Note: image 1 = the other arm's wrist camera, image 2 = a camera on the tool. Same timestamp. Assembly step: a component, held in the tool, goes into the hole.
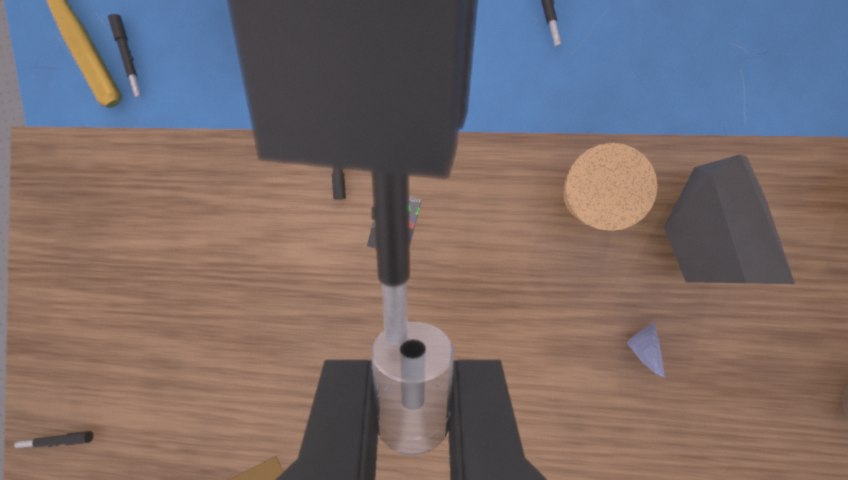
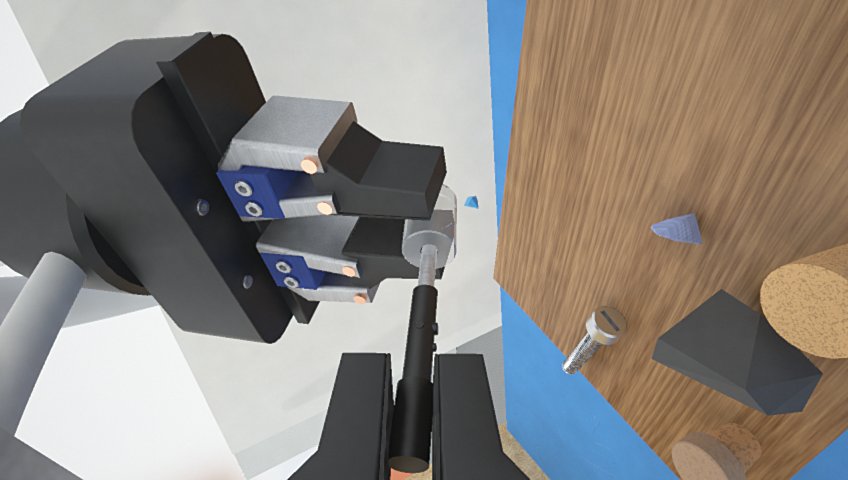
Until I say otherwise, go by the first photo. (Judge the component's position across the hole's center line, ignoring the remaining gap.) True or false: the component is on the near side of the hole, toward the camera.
False
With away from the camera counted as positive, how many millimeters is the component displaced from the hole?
0.9 mm
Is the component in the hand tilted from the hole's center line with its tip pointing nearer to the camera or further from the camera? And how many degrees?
1.4° further
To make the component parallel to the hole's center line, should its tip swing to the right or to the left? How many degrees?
0.3° left
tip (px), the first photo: (396, 336)
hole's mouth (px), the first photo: (412, 348)
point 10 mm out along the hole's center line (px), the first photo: (412, 310)
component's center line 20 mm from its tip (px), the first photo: (393, 254)
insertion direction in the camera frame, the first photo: [-0.01, 0.83, 0.55]
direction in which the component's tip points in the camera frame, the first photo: [-0.01, 0.82, 0.57]
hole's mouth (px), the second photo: (429, 251)
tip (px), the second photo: (429, 249)
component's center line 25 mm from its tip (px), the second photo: (422, 320)
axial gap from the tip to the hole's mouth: 2.5 mm
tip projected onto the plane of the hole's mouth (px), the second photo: (430, 243)
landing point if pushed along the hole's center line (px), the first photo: (396, 345)
